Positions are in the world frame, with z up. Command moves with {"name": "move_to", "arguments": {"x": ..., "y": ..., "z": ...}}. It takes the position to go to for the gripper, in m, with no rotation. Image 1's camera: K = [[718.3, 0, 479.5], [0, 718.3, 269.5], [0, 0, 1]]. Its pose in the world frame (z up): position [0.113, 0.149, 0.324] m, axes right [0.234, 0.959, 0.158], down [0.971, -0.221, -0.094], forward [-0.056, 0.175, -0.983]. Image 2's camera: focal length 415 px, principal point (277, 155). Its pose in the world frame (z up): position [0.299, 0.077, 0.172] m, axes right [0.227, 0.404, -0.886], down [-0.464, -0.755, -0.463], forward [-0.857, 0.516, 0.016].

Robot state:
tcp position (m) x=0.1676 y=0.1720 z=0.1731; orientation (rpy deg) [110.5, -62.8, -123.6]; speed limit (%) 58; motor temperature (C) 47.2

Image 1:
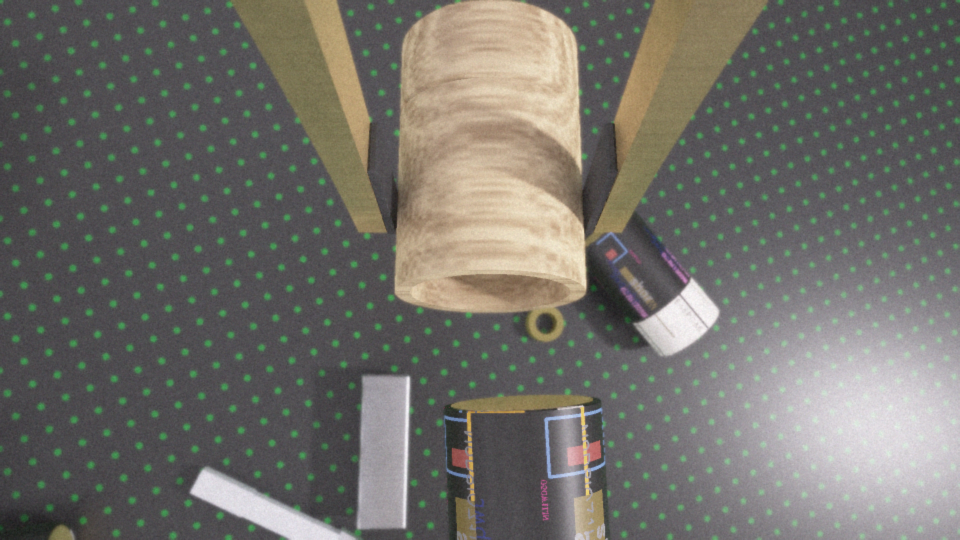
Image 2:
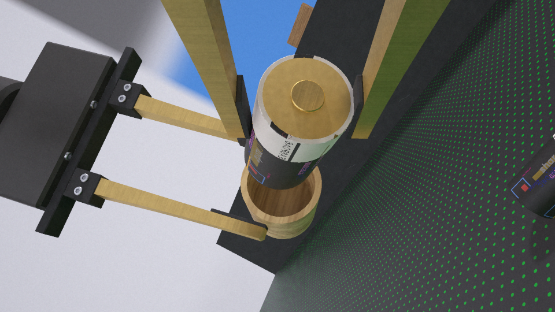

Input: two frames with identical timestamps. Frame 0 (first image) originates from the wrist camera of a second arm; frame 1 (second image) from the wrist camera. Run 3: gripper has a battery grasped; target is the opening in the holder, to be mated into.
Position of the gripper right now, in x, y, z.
x=0.1676 y=0.1720 z=0.1731
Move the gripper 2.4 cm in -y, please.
{"name": "move_to", "arguments": {"x": 0.1676, "y": 0.1480, "z": 0.1731}}
